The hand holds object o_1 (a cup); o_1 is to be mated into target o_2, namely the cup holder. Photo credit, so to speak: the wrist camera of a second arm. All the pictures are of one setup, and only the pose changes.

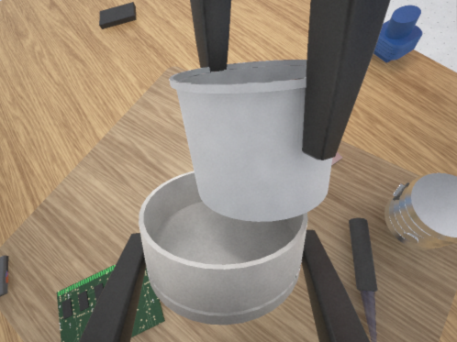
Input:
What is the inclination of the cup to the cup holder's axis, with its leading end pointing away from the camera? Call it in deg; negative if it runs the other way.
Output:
0
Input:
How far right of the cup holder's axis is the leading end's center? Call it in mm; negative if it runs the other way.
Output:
14
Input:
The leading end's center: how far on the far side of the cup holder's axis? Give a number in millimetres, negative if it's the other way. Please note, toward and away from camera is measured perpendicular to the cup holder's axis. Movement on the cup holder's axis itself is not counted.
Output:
8
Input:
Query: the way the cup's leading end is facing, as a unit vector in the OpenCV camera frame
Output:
[0.08, 0.91, 0.41]

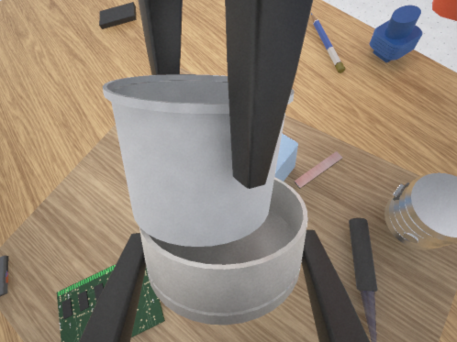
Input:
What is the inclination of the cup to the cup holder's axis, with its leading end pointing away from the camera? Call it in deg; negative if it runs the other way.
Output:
-2
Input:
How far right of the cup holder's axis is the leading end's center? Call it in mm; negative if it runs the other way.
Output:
-8
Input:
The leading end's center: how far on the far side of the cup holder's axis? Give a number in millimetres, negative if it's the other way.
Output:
1
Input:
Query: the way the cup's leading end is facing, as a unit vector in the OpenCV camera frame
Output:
[-0.04, 0.92, 0.40]

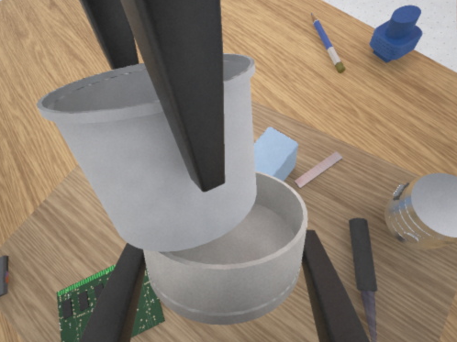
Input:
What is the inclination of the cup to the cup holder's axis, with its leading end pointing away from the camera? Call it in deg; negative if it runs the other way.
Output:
4
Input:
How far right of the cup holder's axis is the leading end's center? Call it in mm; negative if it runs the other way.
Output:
-13
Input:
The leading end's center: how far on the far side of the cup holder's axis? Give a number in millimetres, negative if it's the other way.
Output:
-1
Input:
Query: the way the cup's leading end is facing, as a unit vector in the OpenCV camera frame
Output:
[0.13, 0.86, 0.49]

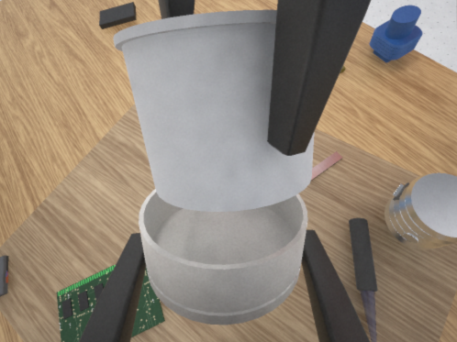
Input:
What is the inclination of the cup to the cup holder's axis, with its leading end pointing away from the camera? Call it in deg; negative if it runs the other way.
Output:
-8
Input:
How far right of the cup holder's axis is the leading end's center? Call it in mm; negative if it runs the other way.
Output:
3
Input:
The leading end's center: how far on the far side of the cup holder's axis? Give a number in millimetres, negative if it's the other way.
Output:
-6
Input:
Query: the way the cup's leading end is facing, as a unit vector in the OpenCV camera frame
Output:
[0.08, 0.95, 0.29]

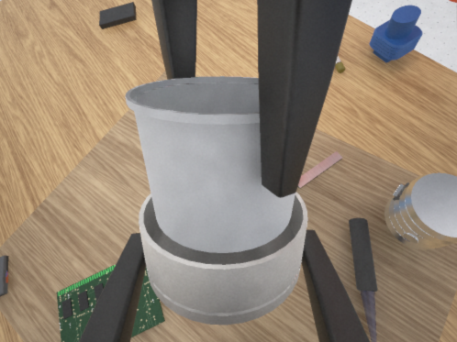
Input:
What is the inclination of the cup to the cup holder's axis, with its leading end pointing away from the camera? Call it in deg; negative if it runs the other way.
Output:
0
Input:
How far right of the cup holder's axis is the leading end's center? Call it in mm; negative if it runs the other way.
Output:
0
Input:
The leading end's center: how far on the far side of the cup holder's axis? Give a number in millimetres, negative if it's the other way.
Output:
0
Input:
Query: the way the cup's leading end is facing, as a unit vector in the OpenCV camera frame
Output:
[-0.01, 0.91, 0.42]

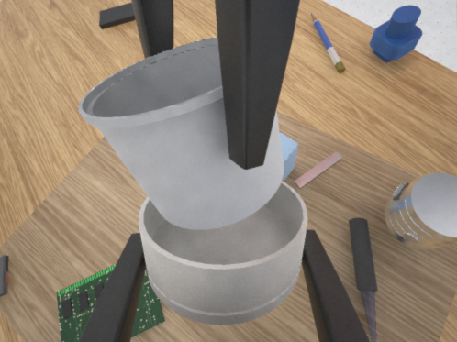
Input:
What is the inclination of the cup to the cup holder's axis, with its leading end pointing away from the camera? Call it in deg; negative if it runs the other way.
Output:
11
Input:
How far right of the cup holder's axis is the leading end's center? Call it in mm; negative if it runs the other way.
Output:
-2
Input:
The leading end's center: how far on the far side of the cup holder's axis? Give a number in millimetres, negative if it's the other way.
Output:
5
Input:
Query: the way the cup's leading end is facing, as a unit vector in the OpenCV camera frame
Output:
[0.25, 0.78, 0.58]

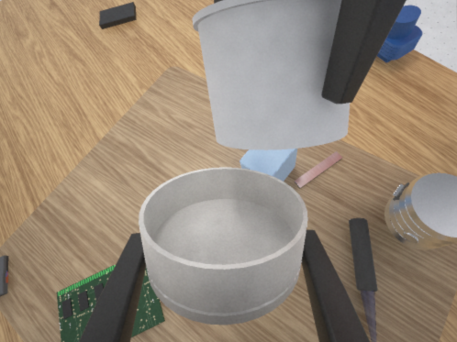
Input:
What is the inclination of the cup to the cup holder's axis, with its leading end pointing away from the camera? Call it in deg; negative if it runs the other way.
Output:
-8
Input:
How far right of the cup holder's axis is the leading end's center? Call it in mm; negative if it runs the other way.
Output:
19
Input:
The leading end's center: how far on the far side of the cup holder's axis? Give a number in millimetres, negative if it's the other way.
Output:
16
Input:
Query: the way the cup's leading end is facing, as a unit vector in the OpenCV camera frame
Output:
[0.09, 0.96, 0.28]

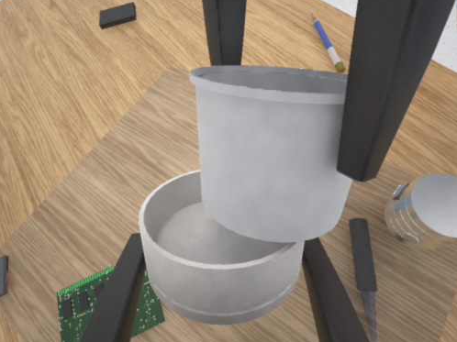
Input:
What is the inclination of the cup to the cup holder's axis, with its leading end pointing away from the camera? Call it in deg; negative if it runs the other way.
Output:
-1
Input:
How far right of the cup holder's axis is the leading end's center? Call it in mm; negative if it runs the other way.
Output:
16
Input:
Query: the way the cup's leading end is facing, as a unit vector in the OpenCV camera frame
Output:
[-0.05, 0.91, 0.41]
